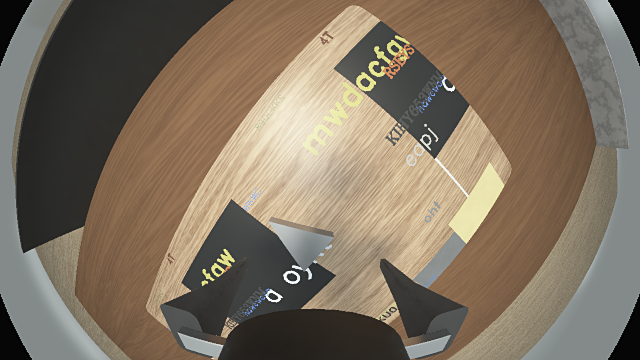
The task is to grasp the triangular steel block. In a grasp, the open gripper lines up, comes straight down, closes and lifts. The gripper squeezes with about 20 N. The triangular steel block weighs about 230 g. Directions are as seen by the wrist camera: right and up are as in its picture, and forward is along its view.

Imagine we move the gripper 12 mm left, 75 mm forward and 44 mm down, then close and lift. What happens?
The fingers miss it, and close on air.

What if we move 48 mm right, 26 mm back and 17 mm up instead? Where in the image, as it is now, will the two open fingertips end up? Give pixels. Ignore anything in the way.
[303, 256] and [447, 247]

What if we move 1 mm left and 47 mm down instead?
[253, 307] and [373, 308]

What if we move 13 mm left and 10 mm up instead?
[233, 249] and [365, 252]

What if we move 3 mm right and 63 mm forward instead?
[269, 241] and [367, 242]

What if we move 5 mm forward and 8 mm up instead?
[250, 250] and [379, 252]

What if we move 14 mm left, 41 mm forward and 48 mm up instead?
[246, 200] and [356, 202]

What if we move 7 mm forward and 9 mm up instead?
[251, 249] and [378, 250]

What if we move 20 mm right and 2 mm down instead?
[272, 266] and [402, 263]
